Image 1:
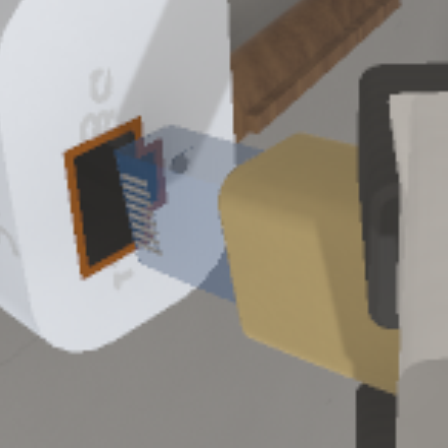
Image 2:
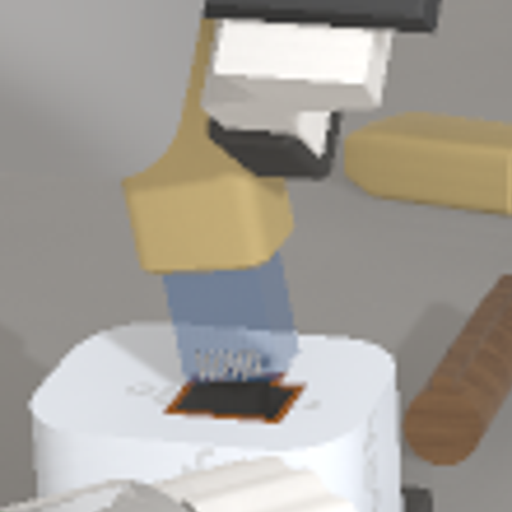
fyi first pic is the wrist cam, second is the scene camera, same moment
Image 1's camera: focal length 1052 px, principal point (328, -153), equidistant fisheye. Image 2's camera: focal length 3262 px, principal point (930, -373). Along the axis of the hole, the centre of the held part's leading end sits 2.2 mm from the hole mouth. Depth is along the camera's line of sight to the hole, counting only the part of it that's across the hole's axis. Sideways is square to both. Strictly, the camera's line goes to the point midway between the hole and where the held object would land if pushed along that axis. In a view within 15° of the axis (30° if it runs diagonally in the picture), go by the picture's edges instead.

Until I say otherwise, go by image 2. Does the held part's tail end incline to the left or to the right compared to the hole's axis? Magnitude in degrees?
left, 7.7°
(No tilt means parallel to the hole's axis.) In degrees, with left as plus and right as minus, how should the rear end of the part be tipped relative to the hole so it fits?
-7.7°
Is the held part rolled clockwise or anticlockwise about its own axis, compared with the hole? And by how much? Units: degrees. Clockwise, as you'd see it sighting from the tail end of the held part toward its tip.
0.0°
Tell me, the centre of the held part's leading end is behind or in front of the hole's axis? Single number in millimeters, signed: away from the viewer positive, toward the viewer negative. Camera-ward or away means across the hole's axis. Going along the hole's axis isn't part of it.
+3
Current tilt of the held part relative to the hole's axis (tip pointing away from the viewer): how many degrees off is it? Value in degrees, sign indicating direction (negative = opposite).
-2.9
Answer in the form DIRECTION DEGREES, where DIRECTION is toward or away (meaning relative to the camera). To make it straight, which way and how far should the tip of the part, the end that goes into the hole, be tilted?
away 2.9
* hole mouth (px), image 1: (110, 199)
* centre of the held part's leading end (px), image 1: (152, 193)
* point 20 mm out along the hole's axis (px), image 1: (277, 287)
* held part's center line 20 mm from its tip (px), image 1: (321, 250)
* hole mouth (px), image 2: (235, 399)
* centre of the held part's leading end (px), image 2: (243, 368)
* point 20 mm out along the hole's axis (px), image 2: (226, 240)
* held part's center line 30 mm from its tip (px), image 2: (193, 130)
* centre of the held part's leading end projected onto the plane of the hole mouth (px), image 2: (244, 386)
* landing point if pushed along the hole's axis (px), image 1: (135, 184)
